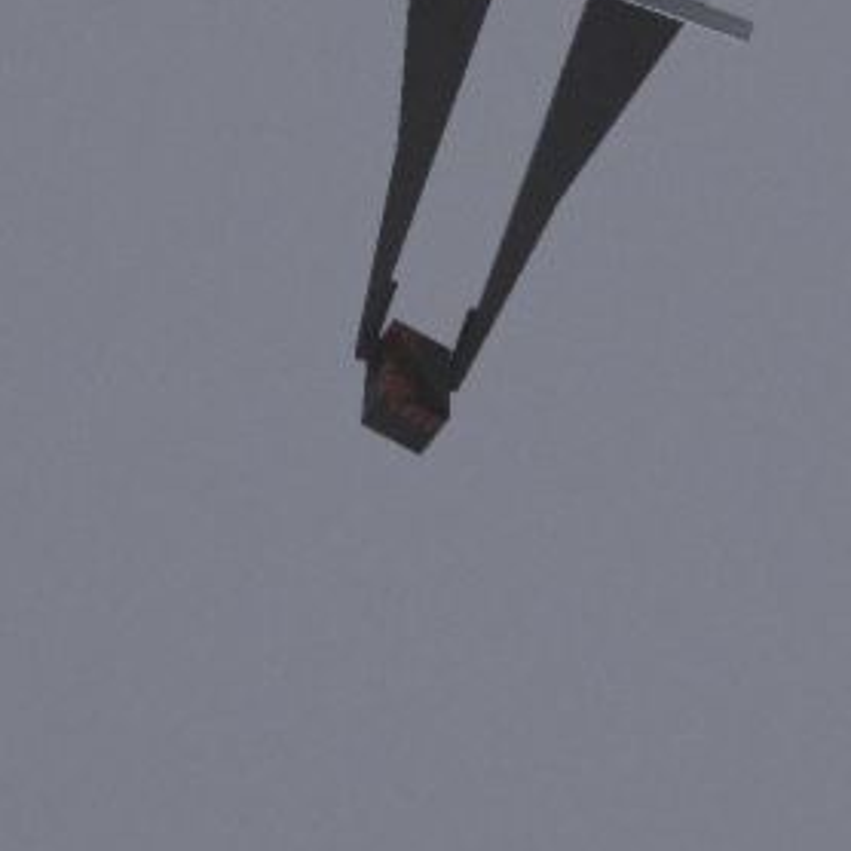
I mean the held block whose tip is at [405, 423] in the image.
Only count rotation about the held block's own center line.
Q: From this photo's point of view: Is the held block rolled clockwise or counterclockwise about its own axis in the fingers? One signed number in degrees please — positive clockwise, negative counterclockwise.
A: 14
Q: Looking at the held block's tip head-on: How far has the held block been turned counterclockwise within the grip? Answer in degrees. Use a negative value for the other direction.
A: -14
